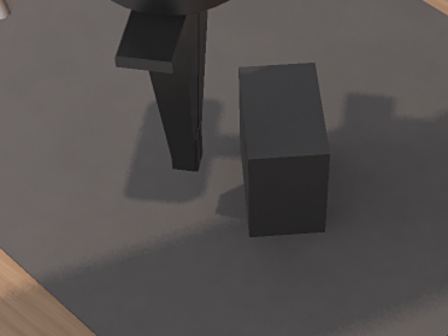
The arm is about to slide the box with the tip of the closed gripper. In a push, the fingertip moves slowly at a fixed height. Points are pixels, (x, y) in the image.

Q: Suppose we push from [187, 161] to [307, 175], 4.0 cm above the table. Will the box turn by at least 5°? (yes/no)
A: yes
